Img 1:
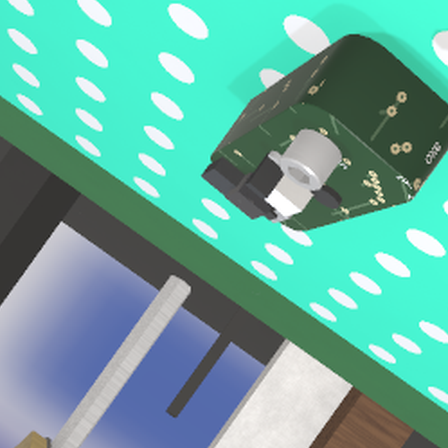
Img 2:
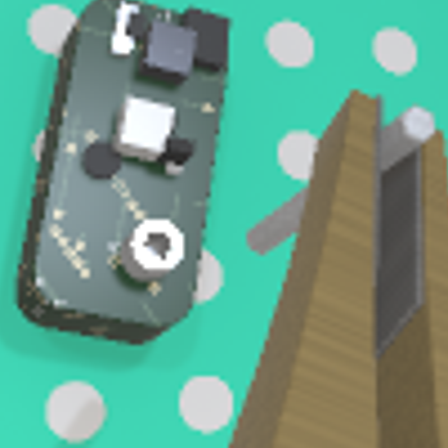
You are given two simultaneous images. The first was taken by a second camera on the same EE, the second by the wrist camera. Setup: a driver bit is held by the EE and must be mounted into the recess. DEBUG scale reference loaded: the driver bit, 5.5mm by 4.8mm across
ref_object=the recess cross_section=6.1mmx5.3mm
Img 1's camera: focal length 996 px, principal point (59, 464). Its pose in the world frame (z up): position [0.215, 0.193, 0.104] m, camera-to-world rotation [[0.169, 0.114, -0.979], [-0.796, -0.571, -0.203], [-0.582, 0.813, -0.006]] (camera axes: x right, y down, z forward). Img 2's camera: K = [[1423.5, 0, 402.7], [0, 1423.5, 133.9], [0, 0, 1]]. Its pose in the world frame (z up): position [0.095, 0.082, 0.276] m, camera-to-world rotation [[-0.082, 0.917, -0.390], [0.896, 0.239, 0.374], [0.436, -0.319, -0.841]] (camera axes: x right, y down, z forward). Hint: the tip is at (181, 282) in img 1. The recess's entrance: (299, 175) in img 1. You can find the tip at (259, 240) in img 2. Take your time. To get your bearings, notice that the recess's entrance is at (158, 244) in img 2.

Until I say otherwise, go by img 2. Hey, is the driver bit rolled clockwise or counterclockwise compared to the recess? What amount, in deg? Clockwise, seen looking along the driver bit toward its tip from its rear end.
Hard to tell from this view: probably between 37° clockwise and 0°. I'd look again from closer, or from another side.
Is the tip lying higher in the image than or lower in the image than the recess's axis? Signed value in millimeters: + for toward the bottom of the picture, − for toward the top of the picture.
7
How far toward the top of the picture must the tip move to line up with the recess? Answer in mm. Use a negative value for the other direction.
7
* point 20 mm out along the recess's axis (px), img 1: (243, 253)
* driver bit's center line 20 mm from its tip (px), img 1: (123, 363)
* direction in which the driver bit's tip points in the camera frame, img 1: [0.58, -0.81, 0.01]
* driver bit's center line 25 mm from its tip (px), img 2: (316, 198)
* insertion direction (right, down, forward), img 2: [-0.44, 0.32, 0.84]
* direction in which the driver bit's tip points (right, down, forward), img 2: [-0.44, 0.32, 0.84]
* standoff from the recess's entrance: 34 mm
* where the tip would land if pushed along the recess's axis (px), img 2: (195, 286)
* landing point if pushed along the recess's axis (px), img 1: (281, 143)
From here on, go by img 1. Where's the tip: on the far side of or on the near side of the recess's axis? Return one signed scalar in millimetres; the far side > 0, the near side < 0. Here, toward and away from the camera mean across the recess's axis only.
-8
